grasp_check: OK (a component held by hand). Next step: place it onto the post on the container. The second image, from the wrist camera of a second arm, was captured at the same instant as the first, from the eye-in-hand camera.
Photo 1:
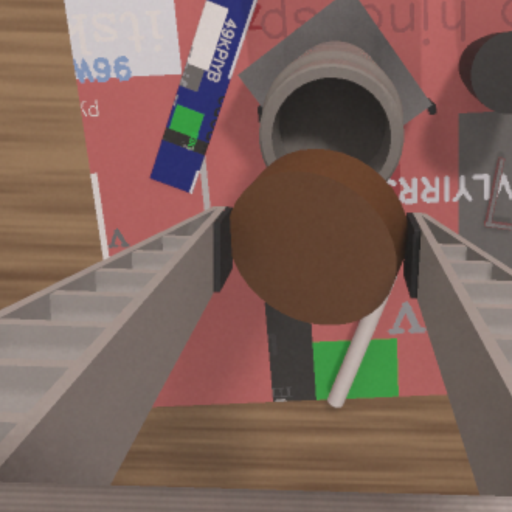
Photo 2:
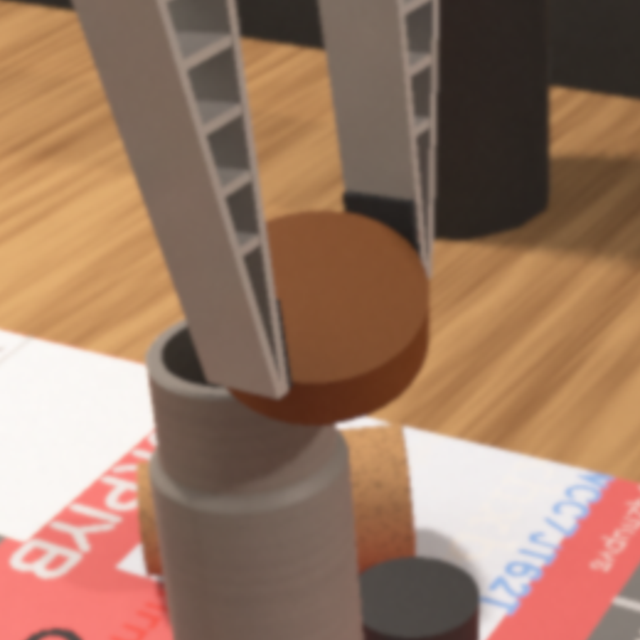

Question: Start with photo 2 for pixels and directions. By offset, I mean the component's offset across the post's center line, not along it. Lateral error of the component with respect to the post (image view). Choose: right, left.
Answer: Right
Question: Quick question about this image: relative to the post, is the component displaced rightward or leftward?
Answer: It's displaced rightward.
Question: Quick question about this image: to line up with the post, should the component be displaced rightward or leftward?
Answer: It should be displaced leftward.
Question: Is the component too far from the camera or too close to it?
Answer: Too close to the camera, by 11.4 mm.
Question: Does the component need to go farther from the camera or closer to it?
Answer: Farther from the camera, by 11.4 mm.
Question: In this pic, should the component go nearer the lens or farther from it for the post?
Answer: Farther
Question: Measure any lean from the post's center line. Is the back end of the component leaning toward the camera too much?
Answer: Yes
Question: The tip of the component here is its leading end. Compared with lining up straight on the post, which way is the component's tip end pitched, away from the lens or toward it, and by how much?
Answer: Away from the lens, 21.6°
